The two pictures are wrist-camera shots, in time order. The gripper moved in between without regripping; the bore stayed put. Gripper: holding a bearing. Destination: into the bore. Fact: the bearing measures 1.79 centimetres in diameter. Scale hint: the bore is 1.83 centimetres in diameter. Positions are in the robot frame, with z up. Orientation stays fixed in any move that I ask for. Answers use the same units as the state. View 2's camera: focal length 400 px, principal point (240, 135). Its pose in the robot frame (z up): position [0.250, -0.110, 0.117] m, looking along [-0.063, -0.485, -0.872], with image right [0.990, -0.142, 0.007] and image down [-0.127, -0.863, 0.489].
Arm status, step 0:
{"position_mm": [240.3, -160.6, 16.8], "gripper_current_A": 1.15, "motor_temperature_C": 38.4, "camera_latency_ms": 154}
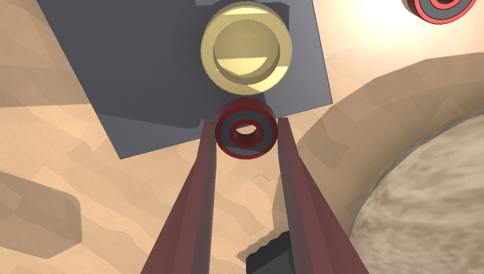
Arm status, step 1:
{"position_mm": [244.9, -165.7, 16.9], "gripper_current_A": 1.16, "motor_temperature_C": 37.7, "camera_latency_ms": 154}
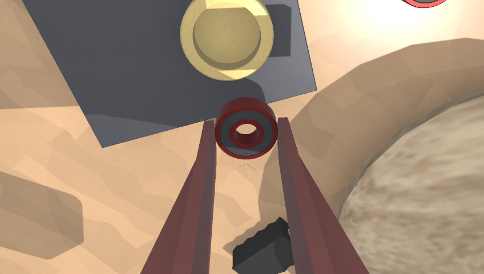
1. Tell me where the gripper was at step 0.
[240.3, -160.6, 16.8]
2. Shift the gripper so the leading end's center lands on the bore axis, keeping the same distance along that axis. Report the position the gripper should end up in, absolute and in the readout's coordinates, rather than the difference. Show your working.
Now at [244.9, -165.7, 16.9]
Move by [-1.6, 25.5, 0.0]
x: 244.9 - 1.6 = 243.3
y: -165.7 + 25.5 = -140.2
z: 16.9 + 0.0 = 16.9
Answer: [243.3, -140.2, 16.9]
